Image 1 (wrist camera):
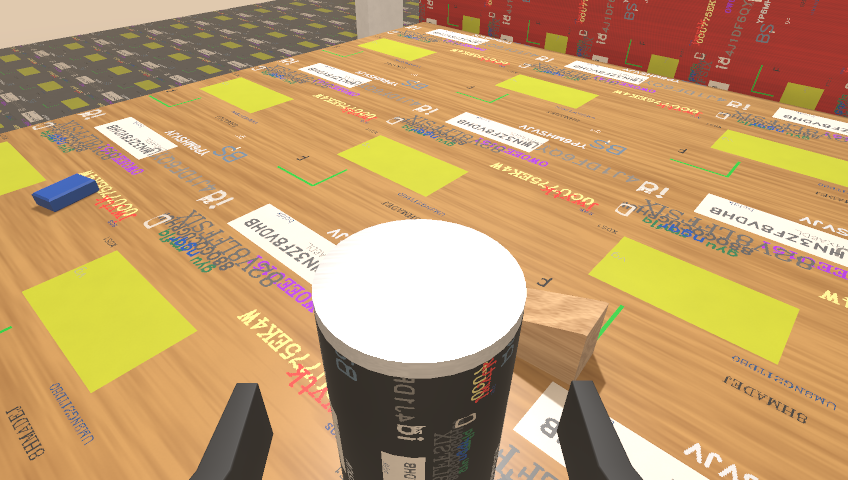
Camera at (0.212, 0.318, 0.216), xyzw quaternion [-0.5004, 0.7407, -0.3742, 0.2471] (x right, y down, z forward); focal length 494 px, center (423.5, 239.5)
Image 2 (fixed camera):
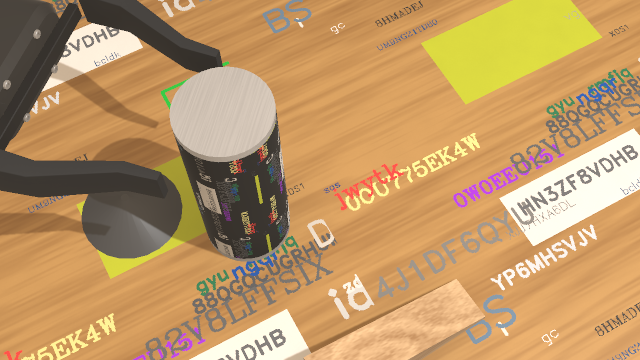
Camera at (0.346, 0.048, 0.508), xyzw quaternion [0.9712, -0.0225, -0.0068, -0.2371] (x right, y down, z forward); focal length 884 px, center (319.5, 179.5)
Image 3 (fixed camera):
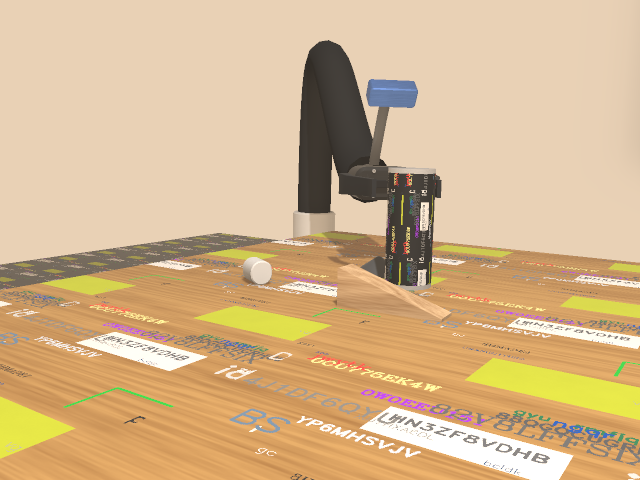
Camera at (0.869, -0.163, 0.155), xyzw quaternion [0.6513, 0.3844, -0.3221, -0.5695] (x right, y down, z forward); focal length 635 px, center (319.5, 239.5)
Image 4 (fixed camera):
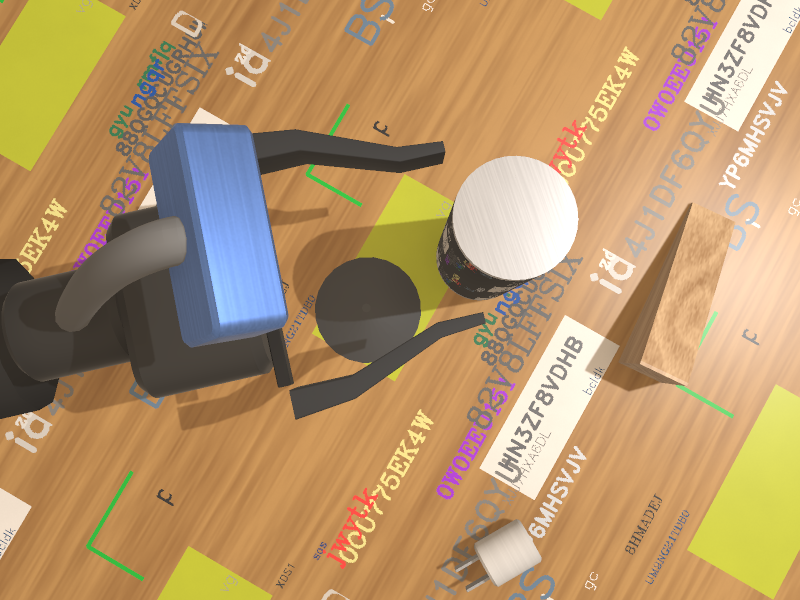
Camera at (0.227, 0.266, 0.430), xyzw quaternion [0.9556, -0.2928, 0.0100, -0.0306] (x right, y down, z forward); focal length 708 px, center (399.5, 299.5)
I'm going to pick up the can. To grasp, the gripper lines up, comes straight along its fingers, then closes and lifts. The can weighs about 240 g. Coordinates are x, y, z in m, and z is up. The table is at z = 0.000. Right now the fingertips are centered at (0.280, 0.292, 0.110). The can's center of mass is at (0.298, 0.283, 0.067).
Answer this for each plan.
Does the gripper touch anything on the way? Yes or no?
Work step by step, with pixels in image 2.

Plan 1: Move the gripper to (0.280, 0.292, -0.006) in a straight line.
Path of the gripper's tip: (192, 122) to (219, 216)
Height above the table: 0.110 m to -0.006 m
After 0.088 m, the body of the gripper hits the table at (3, 146).
Answer: Yes
